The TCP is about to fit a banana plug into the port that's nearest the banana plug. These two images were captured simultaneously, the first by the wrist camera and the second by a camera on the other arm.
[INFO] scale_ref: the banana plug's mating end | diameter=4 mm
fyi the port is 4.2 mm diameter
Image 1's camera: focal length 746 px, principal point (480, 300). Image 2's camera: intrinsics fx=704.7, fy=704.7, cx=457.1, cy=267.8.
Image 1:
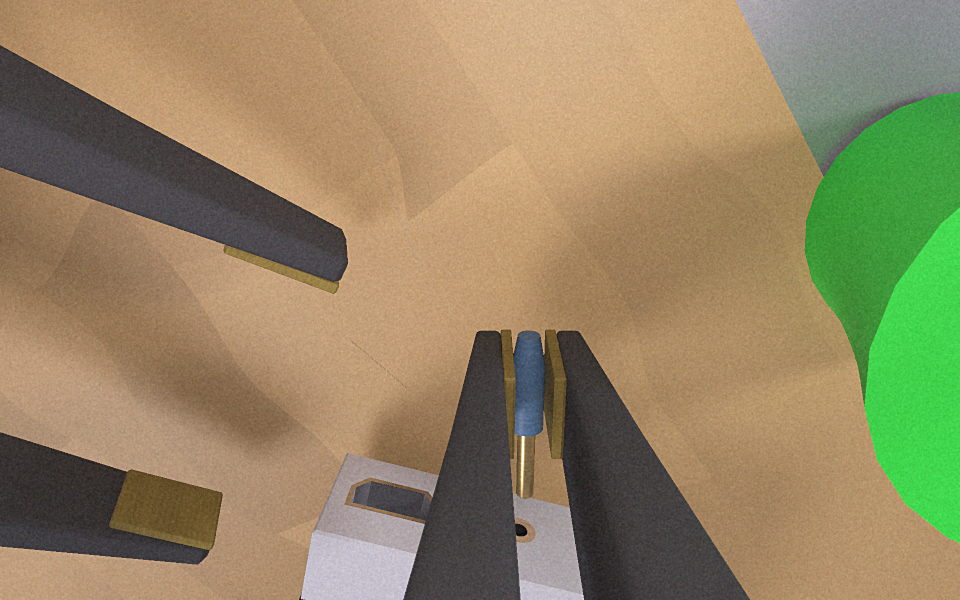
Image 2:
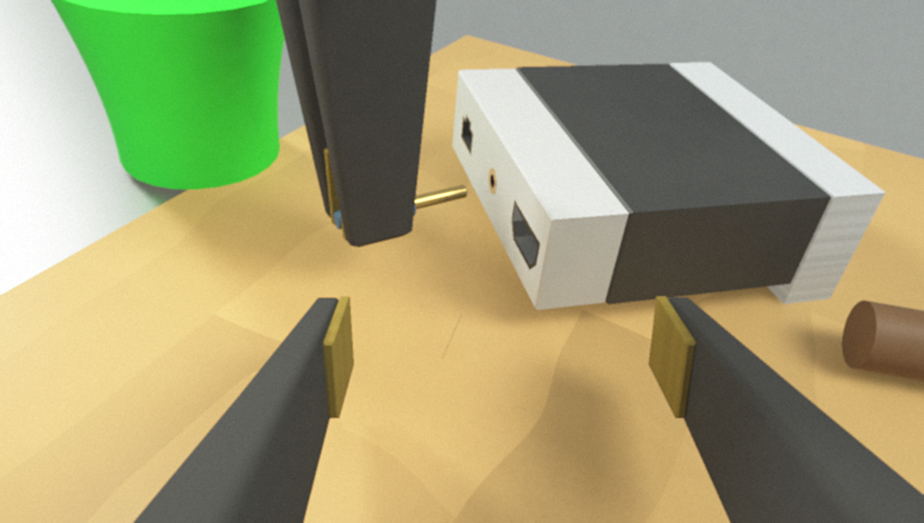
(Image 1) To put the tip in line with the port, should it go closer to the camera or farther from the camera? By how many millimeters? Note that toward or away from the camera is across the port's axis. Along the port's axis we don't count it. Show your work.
Image 1: tip at (524, 495), port at (518, 530)
Image 2: tip at (465, 190), port at (492, 181)
Let g be the gap along the axis, d the offset away from image 1's camera, and s the offset to the right in image 1
s ≈ -1.1 mm
In image 1 it looks 7.8 mm out along the axis: 0.77 g + 0.64 d = 7.8
In image 2 it looks 2.3 mm across the axis (down is positive): 0.75 d - 0.66 s = 2.3
Solving: g = 8.4 mm, d = 2.1 mm
=> Closer, 2.1 mm
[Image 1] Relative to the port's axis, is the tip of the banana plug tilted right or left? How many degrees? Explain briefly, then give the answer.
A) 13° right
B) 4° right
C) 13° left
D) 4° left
Tip at (524, 495)
30 mm back along its center line: (527, 379)
If it were straight, that would be at (559, 385)
The difference has a component of 32.3 px left
At about 4.7 px/mm, that's 32.3 / 4.7 = 6.9 mm
Its tail end leans asin(6.9 / 30) = 13° that way, so its tip points right
=> A
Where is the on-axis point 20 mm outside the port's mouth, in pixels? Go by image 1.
(540, 461)
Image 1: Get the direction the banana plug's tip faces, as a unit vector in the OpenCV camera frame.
[0.00, 0.93, 0.37]
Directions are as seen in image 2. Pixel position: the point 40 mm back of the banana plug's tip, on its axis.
(338, 220)
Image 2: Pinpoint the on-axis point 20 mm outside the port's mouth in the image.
(427, 185)
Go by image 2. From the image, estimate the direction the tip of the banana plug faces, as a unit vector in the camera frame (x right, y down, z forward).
[0.89, -0.25, 0.39]
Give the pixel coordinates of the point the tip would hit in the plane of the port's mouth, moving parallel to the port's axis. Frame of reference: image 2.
(492, 188)
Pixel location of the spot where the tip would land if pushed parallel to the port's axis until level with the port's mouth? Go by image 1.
(515, 522)
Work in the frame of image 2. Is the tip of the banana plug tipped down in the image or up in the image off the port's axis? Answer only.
Up
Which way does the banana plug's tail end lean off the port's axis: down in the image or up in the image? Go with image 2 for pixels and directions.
Down
